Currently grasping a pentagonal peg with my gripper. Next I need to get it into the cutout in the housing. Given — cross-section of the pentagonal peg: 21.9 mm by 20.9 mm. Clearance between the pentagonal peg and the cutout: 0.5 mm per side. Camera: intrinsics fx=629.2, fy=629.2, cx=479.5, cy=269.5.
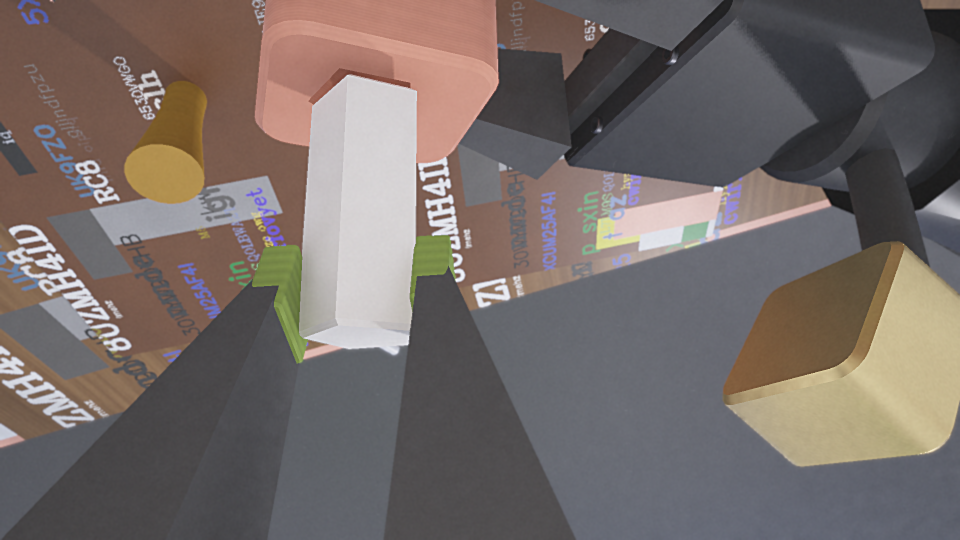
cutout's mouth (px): [365, 101]
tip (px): [370, 104]
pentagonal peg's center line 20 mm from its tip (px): [367, 193]
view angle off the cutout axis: 57°
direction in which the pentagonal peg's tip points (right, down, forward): [-0.02, -0.95, 0.31]
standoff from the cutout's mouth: 4 mm
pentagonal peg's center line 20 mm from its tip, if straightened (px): [367, 193]
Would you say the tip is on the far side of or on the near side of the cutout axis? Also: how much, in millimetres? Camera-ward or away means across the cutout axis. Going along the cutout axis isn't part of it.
near side, 6 mm
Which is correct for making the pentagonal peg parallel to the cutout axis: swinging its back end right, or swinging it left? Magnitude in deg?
0°
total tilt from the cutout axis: 0°
